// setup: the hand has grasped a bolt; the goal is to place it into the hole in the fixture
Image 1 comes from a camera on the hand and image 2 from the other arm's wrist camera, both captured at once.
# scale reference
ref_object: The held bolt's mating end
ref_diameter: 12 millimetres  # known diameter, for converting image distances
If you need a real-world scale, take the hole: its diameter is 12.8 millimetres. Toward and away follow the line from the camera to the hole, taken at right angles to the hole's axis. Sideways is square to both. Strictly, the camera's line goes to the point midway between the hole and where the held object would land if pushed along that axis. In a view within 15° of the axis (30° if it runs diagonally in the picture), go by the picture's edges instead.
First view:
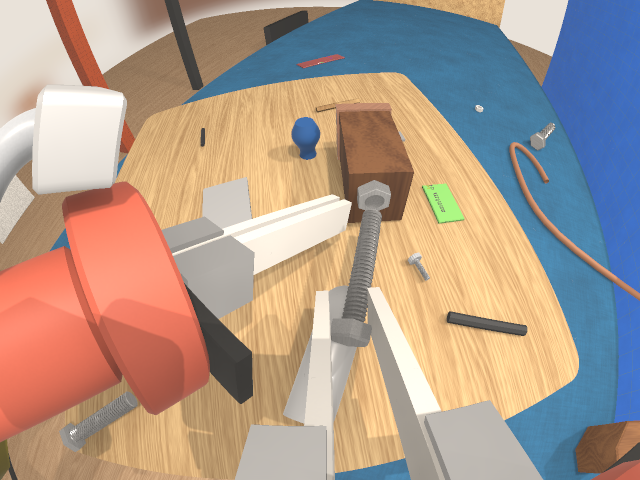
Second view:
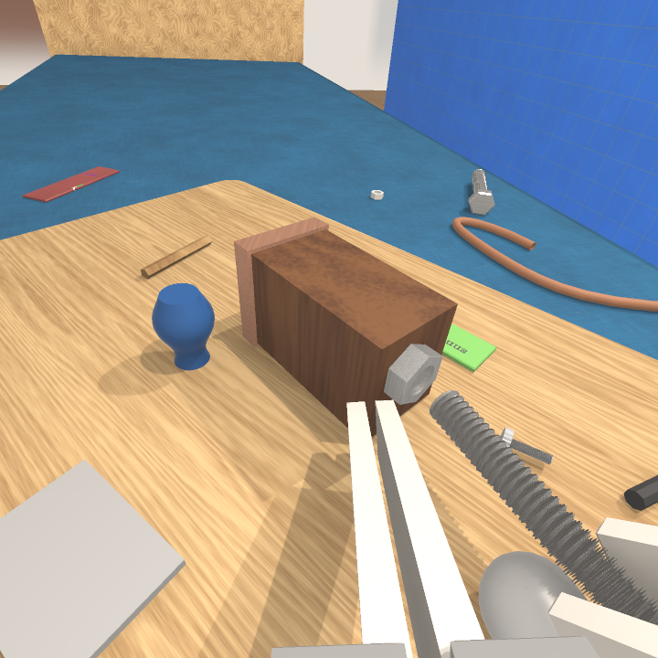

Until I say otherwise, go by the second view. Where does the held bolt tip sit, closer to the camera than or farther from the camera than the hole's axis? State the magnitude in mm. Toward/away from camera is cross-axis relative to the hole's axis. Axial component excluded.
closer, 2.8 mm
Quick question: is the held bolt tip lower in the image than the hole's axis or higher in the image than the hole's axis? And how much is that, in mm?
lower, 1.8 mm
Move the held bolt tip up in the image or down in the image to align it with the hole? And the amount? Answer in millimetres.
up, 1.8 mm
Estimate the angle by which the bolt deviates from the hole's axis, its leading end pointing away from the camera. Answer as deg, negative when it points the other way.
11.2
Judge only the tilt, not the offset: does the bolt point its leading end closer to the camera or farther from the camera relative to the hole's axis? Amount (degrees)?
farther, 11.2 deg
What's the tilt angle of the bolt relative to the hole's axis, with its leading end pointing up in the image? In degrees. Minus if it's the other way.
10.7
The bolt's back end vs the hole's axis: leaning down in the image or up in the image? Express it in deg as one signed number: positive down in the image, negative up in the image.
10.7
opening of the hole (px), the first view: (374,201)
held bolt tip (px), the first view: (372,214)
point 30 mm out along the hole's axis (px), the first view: (382,241)
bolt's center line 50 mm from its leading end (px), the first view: (359,289)
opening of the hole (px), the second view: (422,380)
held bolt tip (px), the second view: (443,402)
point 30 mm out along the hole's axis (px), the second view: (499,437)
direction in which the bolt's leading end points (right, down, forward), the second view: [-0.44, -0.58, 0.69]
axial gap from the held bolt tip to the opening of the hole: 11.0 mm
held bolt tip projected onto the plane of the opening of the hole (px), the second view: (417,383)
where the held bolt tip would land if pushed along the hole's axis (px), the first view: (369,201)
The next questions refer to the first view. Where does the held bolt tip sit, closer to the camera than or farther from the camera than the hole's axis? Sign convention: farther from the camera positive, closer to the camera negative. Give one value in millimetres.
-1.5
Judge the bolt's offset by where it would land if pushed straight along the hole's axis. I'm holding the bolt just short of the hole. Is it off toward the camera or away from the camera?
It's off toward the camera.
